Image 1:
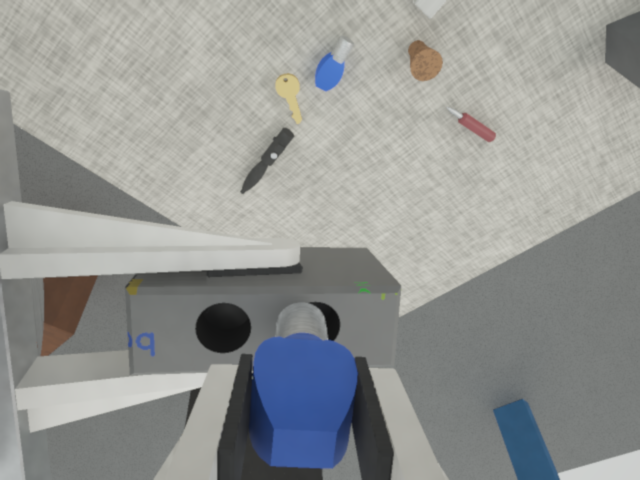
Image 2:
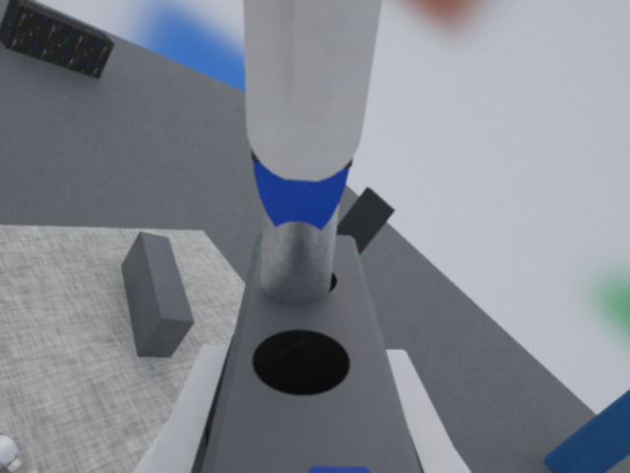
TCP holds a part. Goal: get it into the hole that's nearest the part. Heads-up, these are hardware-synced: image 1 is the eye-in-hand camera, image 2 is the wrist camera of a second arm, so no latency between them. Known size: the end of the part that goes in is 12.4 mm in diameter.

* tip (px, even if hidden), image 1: (301, 324)
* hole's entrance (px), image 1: (314, 326)
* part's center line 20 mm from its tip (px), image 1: (301, 366)
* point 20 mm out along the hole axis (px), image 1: (326, 368)
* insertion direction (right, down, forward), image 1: [-0.14, -0.23, 0.96]
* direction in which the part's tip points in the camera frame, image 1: [-0.06, -0.23, 0.97]
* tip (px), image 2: (295, 284)
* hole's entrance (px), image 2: (301, 278)
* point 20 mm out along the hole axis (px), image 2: (306, 176)
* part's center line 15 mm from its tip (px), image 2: (300, 210)
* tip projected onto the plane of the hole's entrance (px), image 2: (295, 287)
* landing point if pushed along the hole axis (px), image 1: (300, 323)
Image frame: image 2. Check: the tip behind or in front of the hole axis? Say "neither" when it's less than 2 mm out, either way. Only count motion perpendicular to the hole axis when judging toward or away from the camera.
in front
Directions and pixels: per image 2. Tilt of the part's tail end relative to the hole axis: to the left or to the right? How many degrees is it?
1° right
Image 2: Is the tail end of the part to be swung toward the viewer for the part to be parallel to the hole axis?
no
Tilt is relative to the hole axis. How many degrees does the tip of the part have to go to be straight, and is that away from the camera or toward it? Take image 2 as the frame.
5°, toward the camera
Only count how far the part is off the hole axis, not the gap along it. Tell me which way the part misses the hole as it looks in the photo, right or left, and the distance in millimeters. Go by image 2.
Left, 0.9 millimeters
